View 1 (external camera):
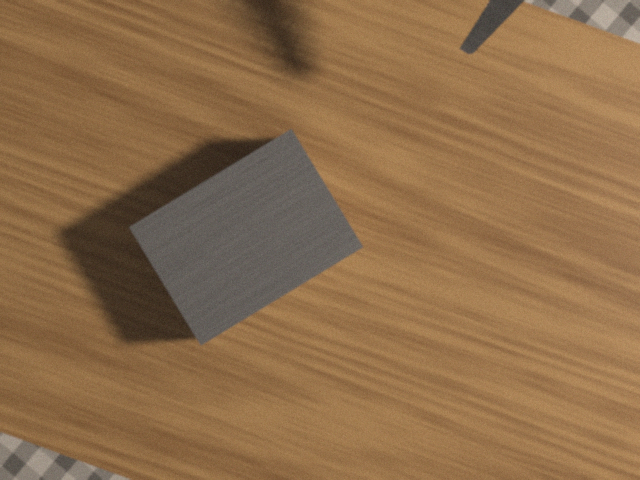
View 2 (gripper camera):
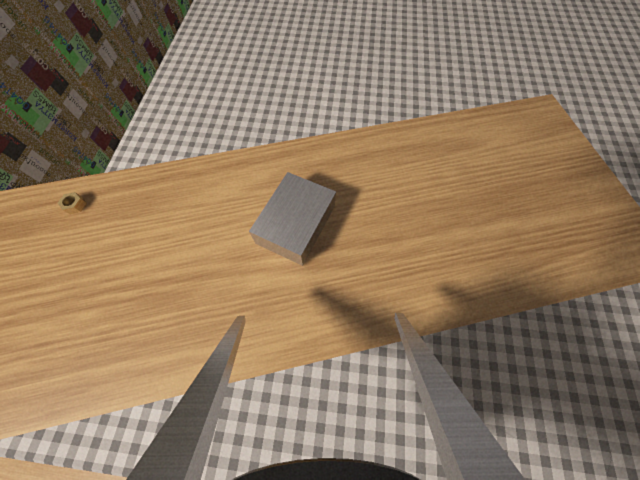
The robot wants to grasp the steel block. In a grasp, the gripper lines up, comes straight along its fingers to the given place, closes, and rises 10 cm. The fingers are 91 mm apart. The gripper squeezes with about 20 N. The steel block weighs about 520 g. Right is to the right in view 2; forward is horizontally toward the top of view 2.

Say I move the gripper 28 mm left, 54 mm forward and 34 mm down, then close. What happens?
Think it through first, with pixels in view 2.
Open fingertips: (228, 254) and (342, 252)
Their height above the table: 8 mm
Way in: clear.
The fingers overlap it by 12 mm from their tips.
They meet a corner or a slope.
That's too steep for friction to hold.
Answer: It slips out as the fingers close.

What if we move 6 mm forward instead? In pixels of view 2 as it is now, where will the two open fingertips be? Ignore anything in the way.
(246, 308) and (393, 305)

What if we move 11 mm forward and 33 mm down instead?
(257, 309) and (382, 307)

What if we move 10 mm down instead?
(249, 320) and (391, 317)
